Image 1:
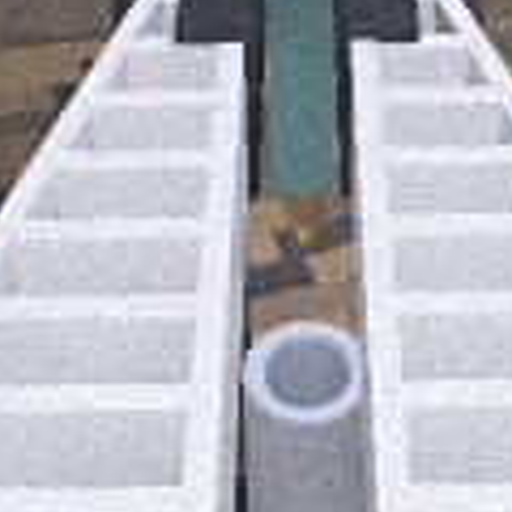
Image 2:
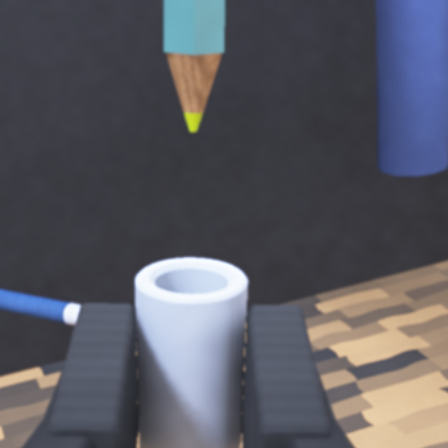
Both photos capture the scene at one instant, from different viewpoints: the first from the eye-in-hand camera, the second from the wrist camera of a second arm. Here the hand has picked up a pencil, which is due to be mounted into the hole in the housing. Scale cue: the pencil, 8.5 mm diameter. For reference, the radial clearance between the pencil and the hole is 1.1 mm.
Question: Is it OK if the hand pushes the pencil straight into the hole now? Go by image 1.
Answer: Yes. It's lined up and straight, so push it straight in.

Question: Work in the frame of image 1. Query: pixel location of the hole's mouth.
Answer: [306, 369]

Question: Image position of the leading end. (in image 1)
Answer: [303, 241]

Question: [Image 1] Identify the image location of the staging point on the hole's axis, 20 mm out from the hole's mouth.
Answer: [304, 242]

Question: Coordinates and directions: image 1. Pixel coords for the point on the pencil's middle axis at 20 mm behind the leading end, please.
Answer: [301, 102]

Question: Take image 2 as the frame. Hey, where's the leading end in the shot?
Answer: [193, 131]

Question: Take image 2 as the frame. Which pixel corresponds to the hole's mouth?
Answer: [191, 277]

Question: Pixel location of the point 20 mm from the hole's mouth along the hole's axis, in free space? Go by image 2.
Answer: [192, 137]

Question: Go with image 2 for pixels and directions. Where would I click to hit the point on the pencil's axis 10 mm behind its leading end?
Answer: [194, 52]

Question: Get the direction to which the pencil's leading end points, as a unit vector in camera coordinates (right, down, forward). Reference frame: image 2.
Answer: [-0.01, 0.91, 0.42]

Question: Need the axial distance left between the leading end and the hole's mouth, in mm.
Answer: 20.6

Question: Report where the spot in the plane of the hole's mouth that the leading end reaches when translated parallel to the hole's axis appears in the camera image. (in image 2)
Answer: [191, 276]

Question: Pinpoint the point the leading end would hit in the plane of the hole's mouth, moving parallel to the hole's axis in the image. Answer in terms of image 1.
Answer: [306, 373]
